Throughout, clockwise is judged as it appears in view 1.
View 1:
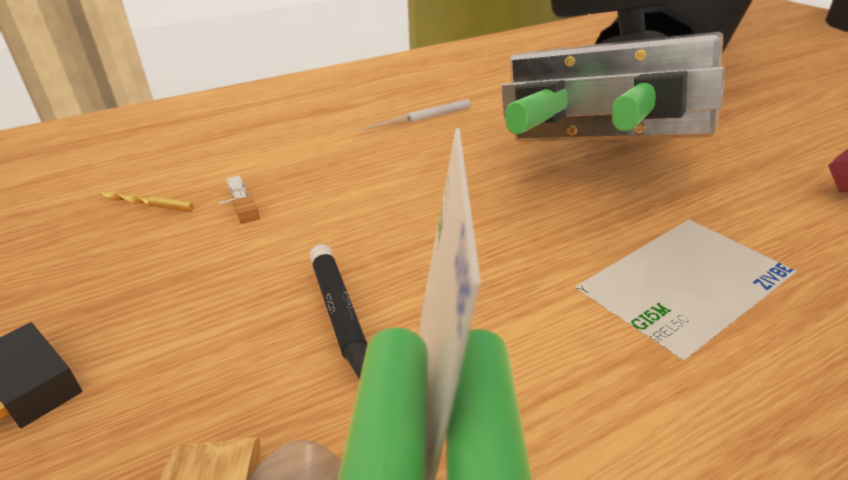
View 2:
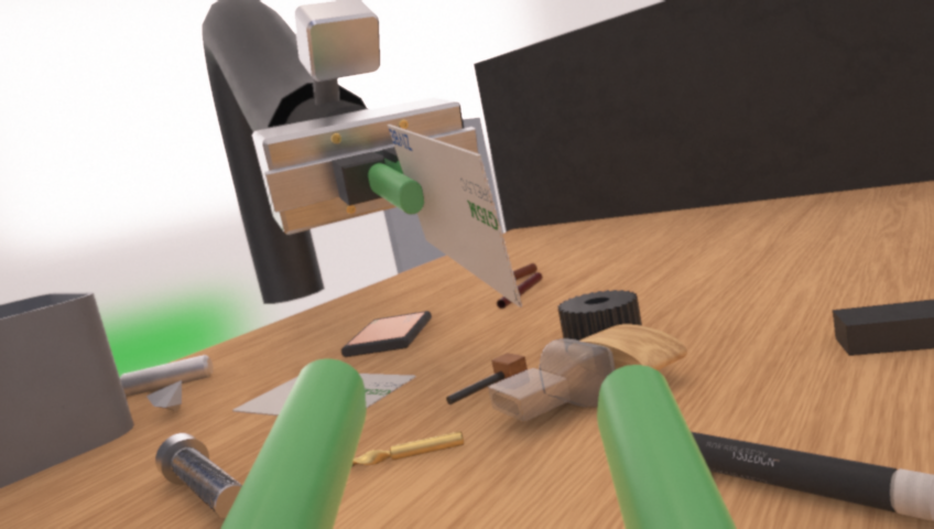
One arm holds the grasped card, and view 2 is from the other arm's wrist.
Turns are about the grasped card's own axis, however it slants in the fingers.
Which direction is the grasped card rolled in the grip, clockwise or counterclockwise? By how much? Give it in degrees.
clockwise, 9.2°
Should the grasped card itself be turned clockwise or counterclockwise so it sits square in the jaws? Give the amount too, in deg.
counterclockwise, 9.2°
